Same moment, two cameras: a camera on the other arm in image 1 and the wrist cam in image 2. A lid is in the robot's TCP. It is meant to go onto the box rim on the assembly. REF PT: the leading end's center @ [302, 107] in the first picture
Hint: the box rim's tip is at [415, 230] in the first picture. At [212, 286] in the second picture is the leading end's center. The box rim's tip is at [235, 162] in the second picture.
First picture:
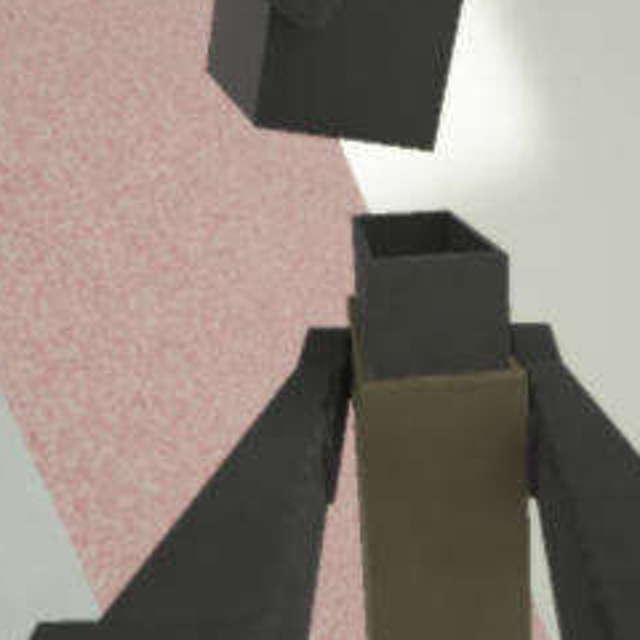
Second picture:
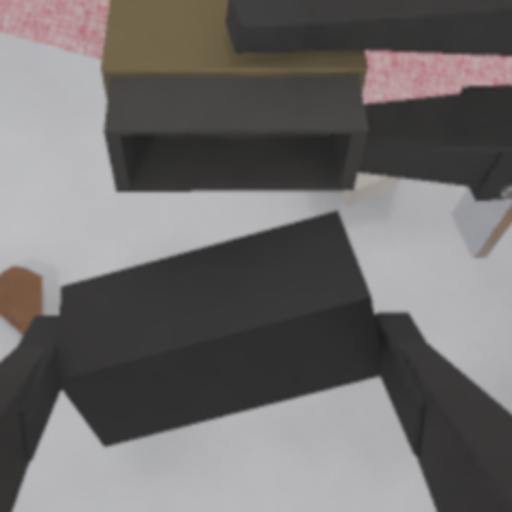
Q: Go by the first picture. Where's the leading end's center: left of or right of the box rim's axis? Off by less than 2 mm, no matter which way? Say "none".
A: left

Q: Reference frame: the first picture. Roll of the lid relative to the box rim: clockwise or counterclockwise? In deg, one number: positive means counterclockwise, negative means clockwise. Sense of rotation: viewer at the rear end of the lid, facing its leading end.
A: 13.1

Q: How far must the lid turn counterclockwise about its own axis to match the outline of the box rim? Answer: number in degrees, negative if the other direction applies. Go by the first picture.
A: -13.1

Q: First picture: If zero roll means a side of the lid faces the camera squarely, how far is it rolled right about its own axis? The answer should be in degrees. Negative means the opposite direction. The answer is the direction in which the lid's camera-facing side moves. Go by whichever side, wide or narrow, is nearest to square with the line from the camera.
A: 12.7

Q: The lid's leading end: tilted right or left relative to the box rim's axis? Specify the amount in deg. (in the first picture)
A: left, 12.6°

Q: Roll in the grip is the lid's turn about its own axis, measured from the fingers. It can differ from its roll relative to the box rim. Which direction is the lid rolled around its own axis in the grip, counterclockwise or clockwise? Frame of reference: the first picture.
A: counterclockwise

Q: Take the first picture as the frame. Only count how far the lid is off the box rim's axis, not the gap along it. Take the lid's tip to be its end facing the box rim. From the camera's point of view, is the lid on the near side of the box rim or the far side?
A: The far side.

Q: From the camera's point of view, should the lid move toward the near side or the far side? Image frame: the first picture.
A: Toward the near side.

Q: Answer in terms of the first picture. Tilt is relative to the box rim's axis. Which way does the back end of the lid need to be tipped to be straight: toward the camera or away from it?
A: The back end needs to be tipped away from the camera.

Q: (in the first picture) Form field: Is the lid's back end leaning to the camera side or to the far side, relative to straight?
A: The back end leans 6.4° to the camera side.
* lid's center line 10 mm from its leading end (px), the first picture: [311, 42]
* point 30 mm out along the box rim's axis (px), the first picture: [407, 33]
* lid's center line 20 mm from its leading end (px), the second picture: [225, 362]
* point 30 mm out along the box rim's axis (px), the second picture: [239, 286]
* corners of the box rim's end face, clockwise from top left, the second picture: [103, 131], [368, 129], [353, 190], [115, 192]
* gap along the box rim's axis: 19.7 mm
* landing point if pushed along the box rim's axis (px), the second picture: [212, 212]
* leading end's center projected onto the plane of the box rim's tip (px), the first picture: [310, 232]
